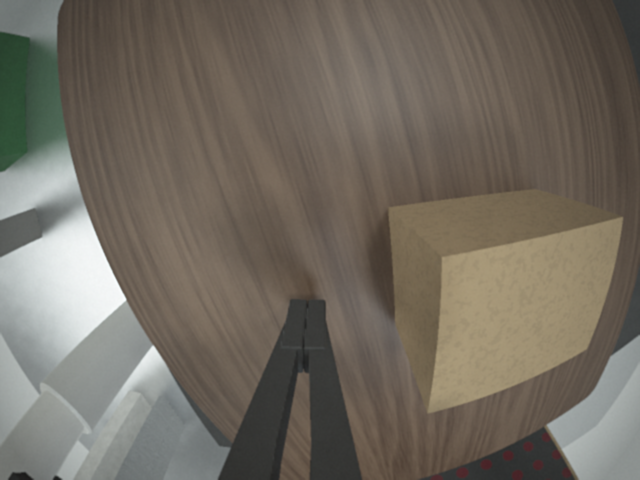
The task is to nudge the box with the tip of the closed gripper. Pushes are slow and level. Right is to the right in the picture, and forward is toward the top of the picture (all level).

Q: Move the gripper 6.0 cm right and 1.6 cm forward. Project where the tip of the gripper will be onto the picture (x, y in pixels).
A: (436, 278)

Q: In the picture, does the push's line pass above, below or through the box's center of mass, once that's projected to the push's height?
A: Through it

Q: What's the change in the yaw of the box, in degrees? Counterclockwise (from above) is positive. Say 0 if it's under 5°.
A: 0

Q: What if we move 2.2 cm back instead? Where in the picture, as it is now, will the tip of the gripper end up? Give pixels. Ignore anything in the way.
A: (308, 346)

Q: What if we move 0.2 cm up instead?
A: (307, 313)
